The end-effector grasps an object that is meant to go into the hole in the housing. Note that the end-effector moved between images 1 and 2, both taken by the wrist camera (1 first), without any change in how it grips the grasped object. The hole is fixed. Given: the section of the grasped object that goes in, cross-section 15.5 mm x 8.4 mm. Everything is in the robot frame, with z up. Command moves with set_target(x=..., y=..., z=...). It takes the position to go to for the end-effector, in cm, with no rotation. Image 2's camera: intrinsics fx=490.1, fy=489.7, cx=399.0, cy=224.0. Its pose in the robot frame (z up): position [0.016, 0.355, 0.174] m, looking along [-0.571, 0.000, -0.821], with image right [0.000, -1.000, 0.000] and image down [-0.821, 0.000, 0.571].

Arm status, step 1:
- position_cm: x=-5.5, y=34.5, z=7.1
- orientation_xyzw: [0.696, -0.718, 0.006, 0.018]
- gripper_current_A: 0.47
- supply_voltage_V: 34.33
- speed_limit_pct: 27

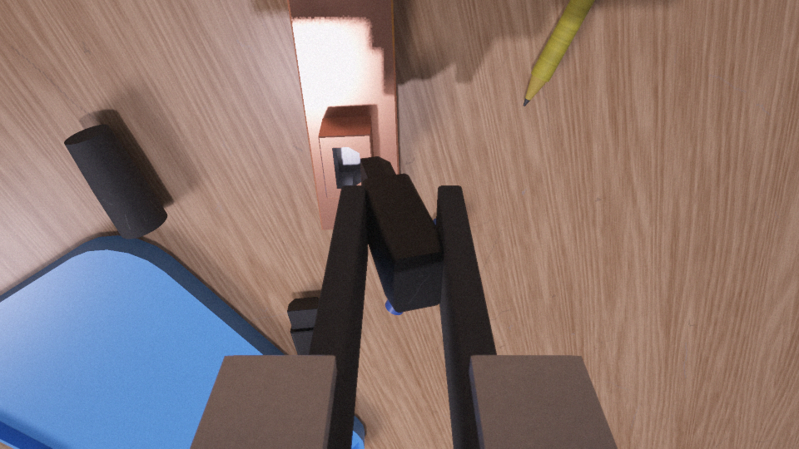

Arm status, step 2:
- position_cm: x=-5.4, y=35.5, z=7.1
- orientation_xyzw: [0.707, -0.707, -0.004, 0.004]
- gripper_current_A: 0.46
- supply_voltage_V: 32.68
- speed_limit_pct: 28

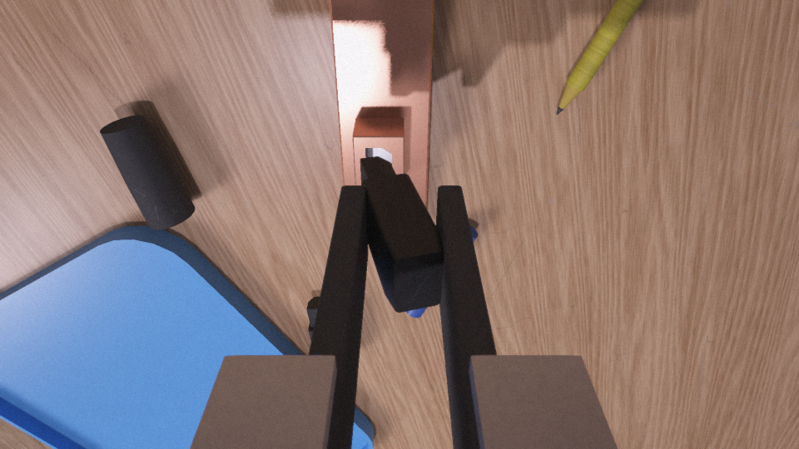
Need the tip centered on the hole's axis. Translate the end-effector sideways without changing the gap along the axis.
set_target(x=-6.8, y=35.5, z=7.1)
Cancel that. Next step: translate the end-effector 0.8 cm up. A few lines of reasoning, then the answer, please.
Now at x=-5.4, y=35.5, z=7.1
Move by x=0.0, y=0.0, z=0.8
x: -5.4 + 0.0 = -5.4
y: 35.5 + 0.0 = 35.5
z: 7.1 + 0.8 = 7.9
So: set_target(x=-5.4, y=35.5, z=7.9)
